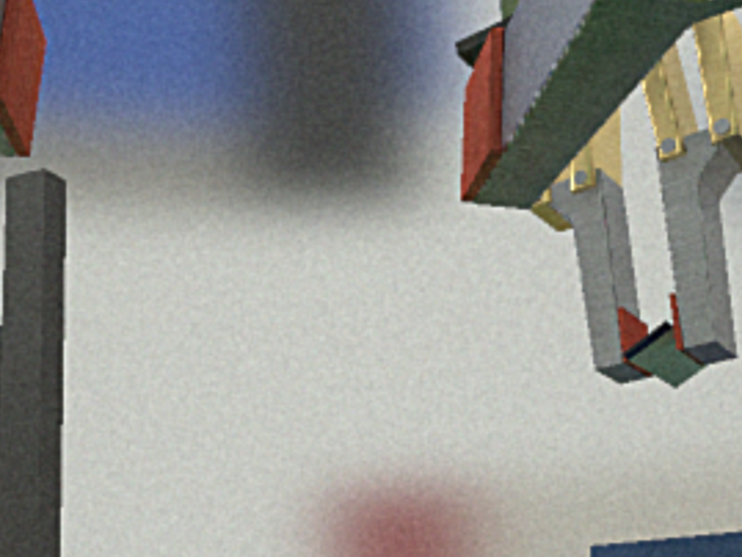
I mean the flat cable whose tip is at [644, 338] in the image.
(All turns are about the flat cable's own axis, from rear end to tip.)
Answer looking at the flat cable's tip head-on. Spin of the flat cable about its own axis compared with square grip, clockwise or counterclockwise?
Counterclockwise
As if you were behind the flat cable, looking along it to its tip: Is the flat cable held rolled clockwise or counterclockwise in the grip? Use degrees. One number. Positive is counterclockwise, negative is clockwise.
-25
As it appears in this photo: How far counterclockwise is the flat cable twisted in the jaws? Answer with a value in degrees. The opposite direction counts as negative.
25
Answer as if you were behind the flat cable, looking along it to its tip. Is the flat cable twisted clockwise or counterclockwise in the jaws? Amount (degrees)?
25° clockwise
